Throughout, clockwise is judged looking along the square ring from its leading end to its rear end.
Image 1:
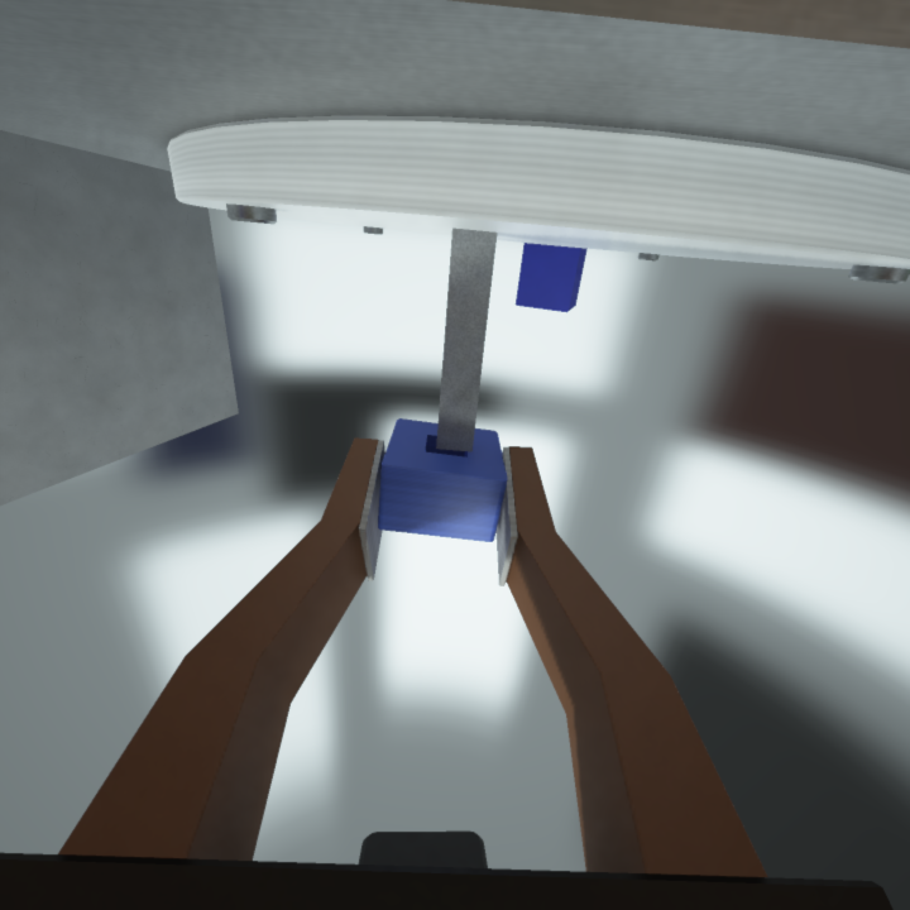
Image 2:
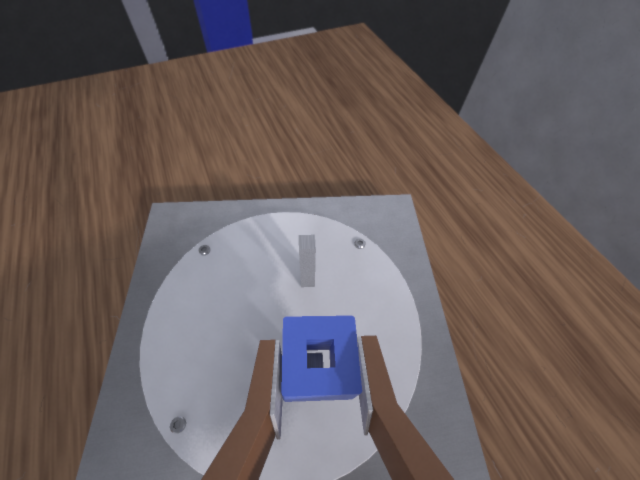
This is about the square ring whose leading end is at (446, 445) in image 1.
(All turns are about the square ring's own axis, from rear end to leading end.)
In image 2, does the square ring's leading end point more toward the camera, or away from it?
away
